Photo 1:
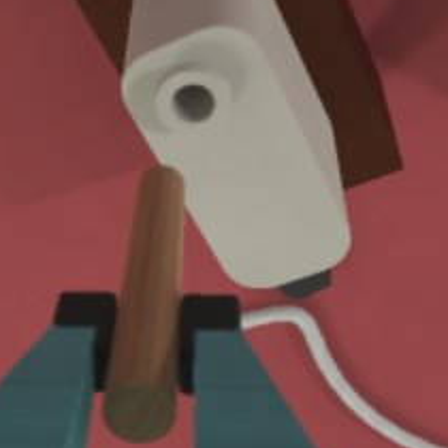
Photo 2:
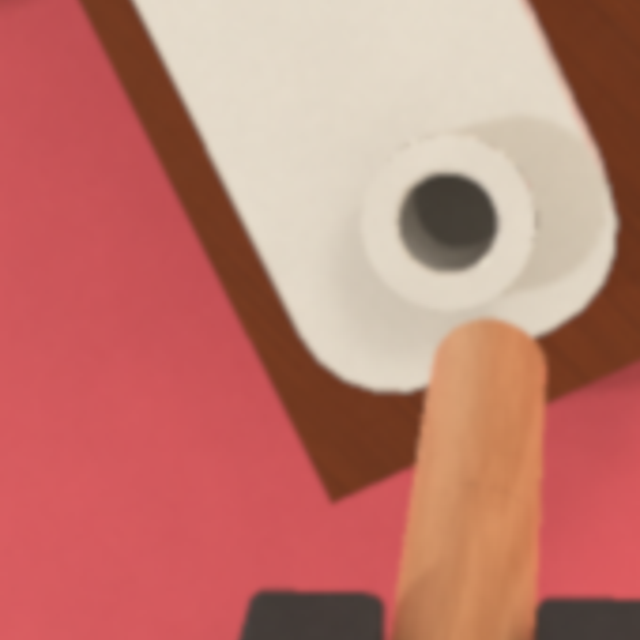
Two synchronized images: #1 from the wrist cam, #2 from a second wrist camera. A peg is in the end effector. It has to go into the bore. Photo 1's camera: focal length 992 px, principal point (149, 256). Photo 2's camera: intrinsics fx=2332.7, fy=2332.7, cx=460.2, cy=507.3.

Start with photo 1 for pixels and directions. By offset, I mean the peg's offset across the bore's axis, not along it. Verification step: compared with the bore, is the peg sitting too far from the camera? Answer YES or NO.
NO
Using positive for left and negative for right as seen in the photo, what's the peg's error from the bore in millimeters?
+5.4 mm
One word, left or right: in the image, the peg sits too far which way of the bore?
left
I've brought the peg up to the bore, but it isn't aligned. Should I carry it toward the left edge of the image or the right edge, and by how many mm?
The right edge, 5.4 mm
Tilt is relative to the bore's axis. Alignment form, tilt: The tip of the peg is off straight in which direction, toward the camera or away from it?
The tip is off straight by 14° away from the camera.
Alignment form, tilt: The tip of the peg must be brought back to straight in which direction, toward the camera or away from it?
The tip must be brought back 14° toward the camera.
